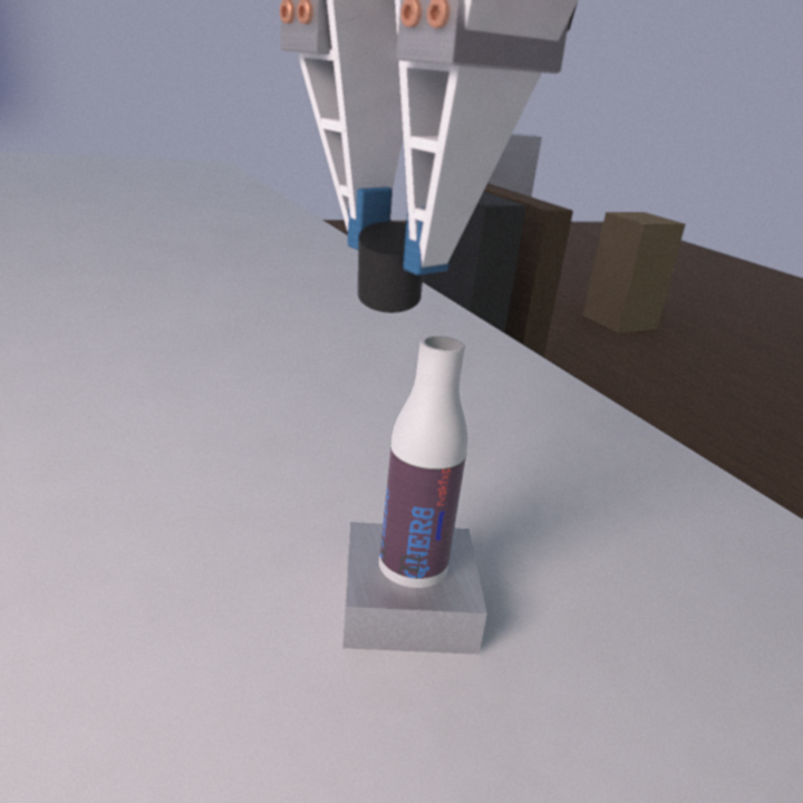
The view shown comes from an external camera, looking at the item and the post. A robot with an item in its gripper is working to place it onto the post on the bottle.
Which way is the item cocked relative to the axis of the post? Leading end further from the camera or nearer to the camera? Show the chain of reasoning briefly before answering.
Leading end at (389, 295)
10 mm back along its center line: (391, 263)
If it were straight, that would be at (392, 259)
The difference has a component of 2.7 px nearer to the camera
At about 0.94 px/mm, that's 2.7 / 0.94 = 2.9 mm
Its tail end leans asin(2.9 / 10) = 17° that way, so its leading end points further from the camera
Final answer: further

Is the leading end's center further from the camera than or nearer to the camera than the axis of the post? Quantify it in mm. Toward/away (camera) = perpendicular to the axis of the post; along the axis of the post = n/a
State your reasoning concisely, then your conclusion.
Leading end at (389, 295), post at (442, 343)
Gap along the axis ≈ 18.0 mm
Pushed straight on, it lands at (383, 355)
Its miss has a component of 19.2 px nearer to the camera
Scale that way ≈ 1.21 px/mm
Offset = 19.2 / 1.21 = 15.9 mm
Final answer: 15.9 mm nearer
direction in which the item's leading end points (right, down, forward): [-0.06, 0.74, 0.67]
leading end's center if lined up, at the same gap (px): (450, 286)
